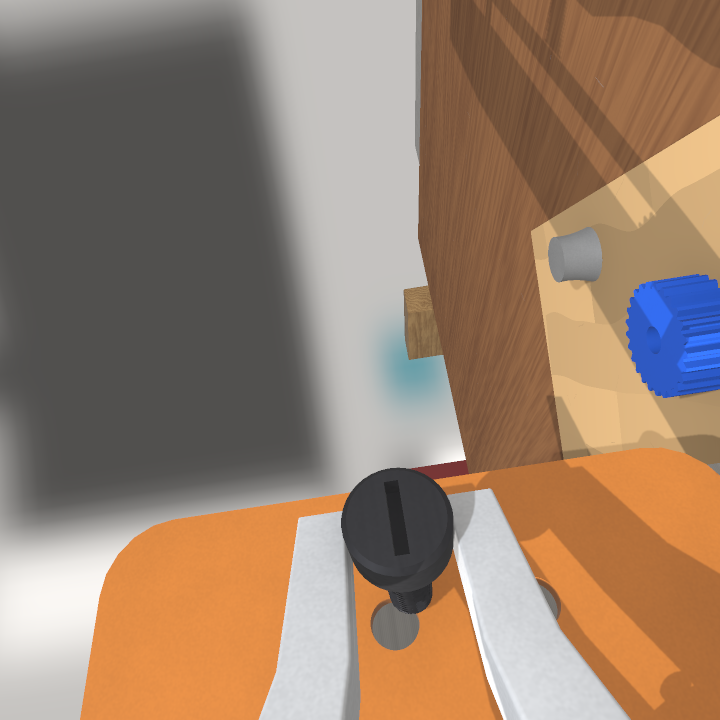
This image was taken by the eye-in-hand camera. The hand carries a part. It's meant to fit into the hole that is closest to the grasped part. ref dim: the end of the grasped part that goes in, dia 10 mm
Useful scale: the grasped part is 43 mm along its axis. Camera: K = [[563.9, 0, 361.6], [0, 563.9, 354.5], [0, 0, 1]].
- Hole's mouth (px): (394, 623)
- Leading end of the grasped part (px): (411, 591)
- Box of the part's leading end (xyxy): [390, 570, 432, 614]
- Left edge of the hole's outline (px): (370, 623)
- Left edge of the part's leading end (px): (390, 592)
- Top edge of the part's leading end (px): (410, 570)
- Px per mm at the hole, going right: 4.5
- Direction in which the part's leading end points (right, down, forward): [0.13, 0.62, 0.77]
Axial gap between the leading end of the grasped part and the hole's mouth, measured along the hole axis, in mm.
Can't tell exactly when looking along the axis: probably 0 to 6 mm. A look from the side would settle it.
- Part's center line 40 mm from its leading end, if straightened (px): (402, 531)
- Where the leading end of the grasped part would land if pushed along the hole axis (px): (411, 594)
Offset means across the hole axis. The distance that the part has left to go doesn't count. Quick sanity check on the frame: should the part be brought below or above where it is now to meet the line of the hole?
Below
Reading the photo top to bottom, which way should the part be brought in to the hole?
Toward the bottom
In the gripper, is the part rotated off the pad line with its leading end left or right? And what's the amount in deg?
Right, 0.9°
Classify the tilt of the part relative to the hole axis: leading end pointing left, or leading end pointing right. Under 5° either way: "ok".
ok
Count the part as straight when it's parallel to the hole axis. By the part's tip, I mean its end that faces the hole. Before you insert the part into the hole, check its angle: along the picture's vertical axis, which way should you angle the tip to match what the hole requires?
Up
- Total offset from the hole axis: 7.1 mm
